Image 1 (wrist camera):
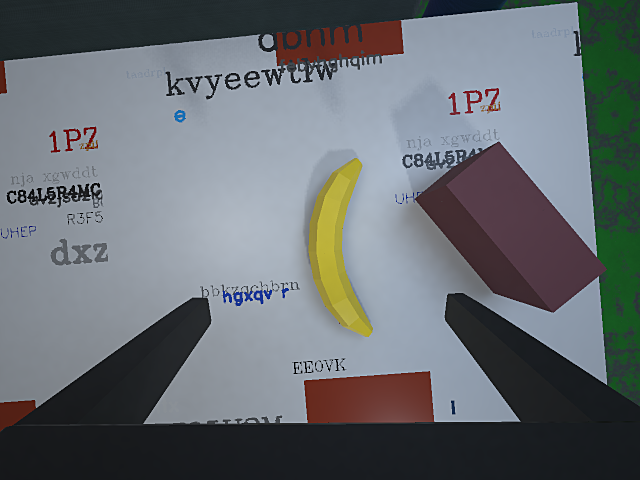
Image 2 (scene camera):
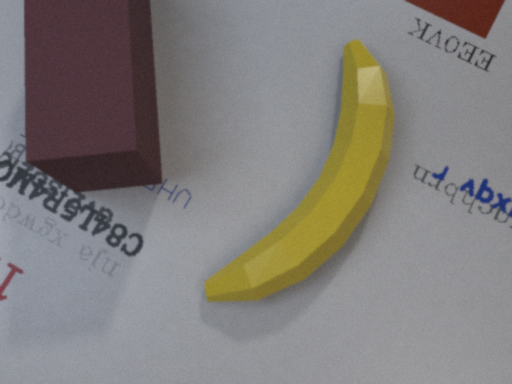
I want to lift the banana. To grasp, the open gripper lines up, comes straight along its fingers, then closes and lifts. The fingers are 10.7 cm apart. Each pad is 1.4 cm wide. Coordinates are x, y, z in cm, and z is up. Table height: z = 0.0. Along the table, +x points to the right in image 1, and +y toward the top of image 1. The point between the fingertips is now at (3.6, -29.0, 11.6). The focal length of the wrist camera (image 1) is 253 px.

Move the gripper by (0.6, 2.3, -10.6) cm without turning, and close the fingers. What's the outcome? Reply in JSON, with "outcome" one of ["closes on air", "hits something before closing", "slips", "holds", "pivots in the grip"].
{"outcome": "holds"}

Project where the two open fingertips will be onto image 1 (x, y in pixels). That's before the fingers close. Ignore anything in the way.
(271, 249) and (394, 247)

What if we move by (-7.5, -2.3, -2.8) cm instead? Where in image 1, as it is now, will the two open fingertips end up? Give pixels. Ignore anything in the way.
(103, 334) and (288, 331)
